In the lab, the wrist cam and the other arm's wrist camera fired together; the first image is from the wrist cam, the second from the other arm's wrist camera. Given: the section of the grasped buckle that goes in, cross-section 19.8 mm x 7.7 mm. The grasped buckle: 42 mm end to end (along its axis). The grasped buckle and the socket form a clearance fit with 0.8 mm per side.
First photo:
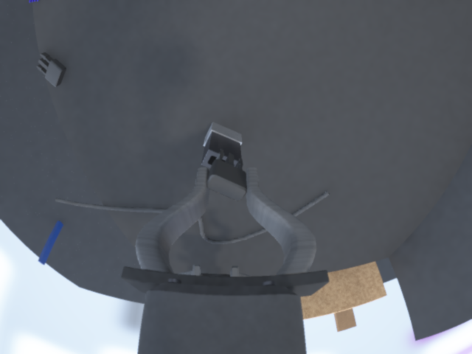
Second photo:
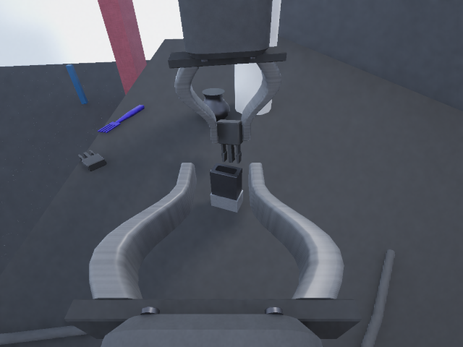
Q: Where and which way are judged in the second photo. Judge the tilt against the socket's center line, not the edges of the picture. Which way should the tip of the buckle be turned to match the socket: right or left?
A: Left
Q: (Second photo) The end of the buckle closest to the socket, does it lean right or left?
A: It leans right.
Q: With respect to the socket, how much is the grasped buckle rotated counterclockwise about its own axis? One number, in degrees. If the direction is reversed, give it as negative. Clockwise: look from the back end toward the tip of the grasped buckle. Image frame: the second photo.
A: -0.3
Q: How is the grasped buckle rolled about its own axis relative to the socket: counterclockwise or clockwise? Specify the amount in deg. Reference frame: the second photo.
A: Clockwise, 0.3°
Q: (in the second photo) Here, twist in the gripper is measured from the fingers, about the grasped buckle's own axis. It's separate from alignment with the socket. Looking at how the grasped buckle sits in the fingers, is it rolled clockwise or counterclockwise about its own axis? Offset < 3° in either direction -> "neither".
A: Clockwise
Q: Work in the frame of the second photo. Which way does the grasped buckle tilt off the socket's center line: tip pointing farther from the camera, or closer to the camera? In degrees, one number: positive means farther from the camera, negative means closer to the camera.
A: -9.2
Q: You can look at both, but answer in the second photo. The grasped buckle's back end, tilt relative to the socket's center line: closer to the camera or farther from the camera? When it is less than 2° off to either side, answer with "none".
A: Farther
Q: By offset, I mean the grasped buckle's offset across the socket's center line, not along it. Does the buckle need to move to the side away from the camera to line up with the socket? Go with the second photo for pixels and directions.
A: No
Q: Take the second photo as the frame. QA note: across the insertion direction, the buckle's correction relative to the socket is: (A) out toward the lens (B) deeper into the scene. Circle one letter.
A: A
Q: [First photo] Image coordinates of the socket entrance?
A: (221,163)
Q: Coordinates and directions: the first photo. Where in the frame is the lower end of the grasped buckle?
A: (229,157)
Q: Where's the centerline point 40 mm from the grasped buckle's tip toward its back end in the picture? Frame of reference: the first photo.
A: (226,187)
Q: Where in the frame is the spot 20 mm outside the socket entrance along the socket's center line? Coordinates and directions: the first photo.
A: (220,180)
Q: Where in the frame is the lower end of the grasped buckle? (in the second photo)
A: (231,161)
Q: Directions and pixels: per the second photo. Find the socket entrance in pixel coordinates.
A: (226,169)
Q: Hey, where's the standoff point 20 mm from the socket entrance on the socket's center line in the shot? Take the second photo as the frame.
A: (225,152)
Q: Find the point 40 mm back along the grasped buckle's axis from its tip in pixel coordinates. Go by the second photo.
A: (229,123)
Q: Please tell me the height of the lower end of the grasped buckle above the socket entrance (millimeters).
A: 3.9 mm
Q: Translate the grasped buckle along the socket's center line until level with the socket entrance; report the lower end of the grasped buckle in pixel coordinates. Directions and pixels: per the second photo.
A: (232,164)
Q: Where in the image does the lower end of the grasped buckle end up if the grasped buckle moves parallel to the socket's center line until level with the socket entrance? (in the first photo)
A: (229,155)
